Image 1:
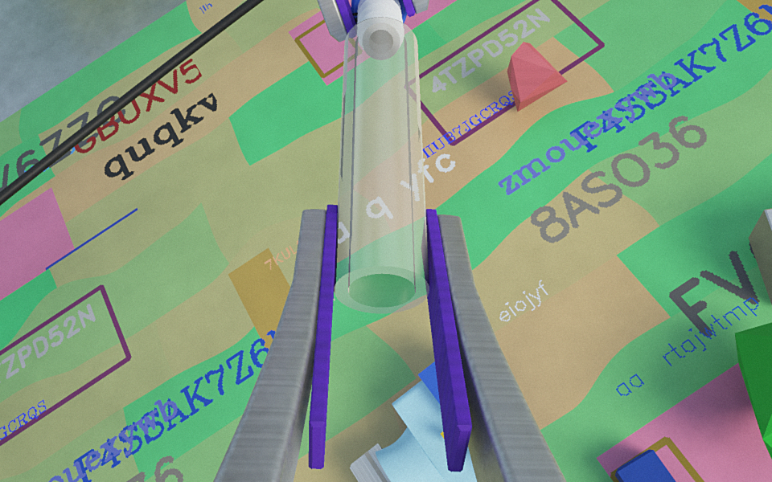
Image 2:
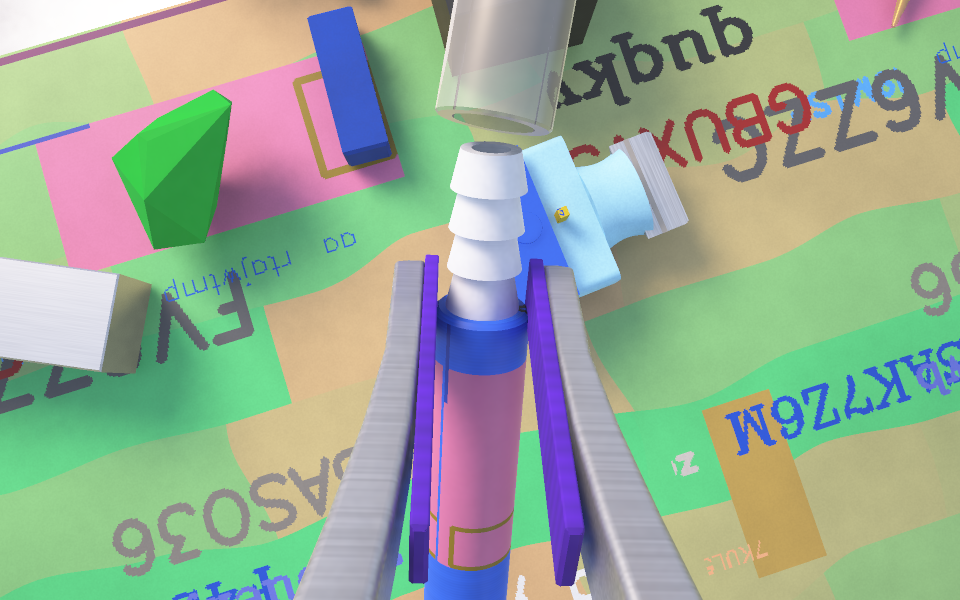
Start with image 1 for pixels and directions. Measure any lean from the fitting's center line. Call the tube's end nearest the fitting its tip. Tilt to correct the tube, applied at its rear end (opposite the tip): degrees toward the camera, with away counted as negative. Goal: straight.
21°

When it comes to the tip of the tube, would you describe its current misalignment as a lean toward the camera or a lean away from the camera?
Toward

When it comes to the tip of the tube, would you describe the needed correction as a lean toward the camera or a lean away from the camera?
Away

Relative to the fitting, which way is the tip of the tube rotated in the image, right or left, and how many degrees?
Right, 2 degrees
